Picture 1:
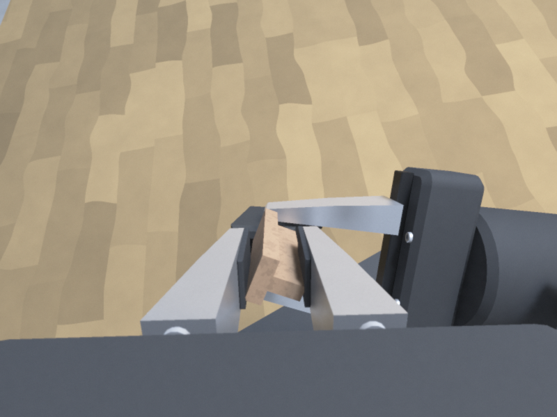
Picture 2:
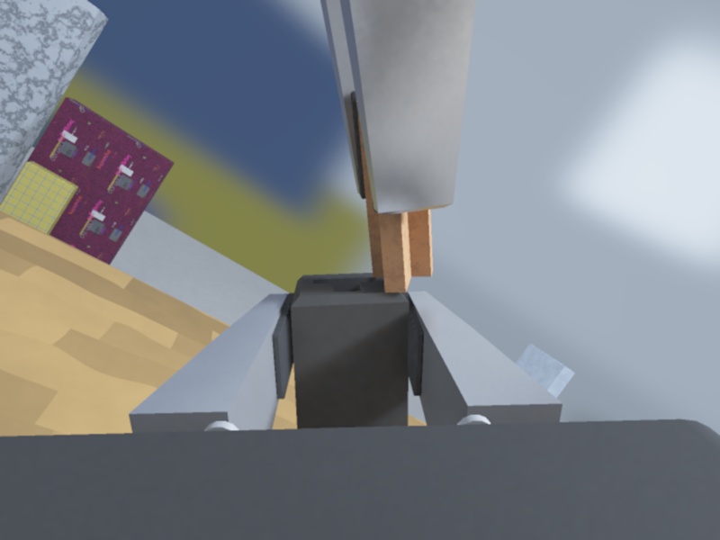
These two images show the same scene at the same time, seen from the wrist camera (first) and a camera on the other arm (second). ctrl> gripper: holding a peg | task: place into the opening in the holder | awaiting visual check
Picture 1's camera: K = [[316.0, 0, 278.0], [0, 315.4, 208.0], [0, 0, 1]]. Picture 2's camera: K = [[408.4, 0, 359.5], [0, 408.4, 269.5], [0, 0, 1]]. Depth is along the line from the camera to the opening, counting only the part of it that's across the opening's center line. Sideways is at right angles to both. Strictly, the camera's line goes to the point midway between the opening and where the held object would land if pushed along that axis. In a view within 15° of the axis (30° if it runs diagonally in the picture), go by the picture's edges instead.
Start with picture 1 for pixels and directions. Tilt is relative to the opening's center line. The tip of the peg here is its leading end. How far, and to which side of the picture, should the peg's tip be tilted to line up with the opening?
9° to the right

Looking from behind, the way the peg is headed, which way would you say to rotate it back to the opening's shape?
Counterclockwise.

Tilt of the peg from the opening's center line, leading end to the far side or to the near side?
Near side

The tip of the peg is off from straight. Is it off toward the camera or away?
toward

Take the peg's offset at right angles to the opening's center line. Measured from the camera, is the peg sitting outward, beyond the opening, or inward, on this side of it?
Inward
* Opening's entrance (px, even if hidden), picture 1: (263, 258)
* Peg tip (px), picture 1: (276, 230)
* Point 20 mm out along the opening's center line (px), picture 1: (255, 275)
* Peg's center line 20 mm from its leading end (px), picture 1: (276, 248)
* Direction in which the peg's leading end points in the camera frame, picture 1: [-0.02, -0.29, 0.96]
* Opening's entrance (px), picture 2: (345, 283)
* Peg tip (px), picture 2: (400, 280)
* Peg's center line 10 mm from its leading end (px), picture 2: (397, 246)
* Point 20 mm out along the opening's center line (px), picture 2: (344, 213)
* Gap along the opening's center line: 1.6 mm
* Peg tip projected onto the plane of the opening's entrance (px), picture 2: (400, 286)
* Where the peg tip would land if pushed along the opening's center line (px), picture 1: (276, 229)
